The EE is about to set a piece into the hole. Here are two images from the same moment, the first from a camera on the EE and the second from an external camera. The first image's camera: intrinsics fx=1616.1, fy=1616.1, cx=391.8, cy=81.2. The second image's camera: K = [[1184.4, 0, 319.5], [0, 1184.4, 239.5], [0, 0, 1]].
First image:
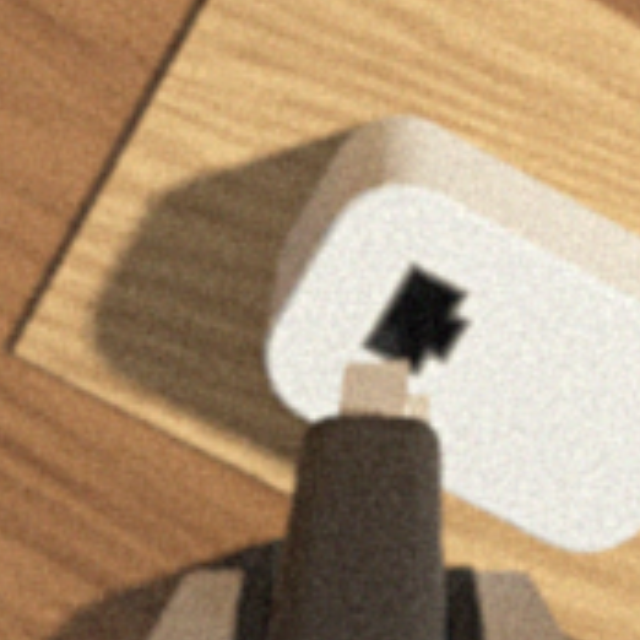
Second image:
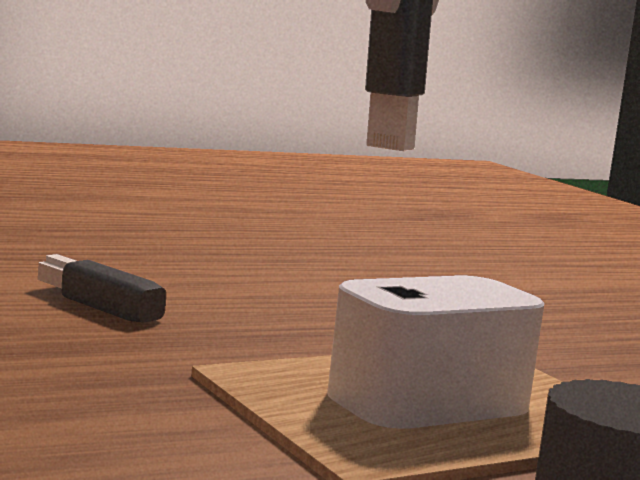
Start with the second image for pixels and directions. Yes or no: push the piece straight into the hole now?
No. Twist the piece 29° clockwise, as seen from its tail end. Move the piece 8 mm right and 1 mm to the far side. Then guide it straight in.
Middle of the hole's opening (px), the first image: x=414, y=319
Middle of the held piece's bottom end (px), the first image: x=376, y=413
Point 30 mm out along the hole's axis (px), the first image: x=418, y=426
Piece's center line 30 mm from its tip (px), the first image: x=364, y=564
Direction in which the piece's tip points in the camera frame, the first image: [0.02, -0.23, 0.97]
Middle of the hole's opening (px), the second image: x=402, y=292
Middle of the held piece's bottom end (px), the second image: x=390, y=147
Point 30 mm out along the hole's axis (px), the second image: x=415, y=188
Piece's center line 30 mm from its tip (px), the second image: x=399, y=37
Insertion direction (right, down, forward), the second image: [-0.10, 0.97, 0.20]
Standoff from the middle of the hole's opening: 41 mm
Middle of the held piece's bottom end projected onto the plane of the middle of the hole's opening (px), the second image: x=373, y=290
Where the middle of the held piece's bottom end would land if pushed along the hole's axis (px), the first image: x=378, y=270
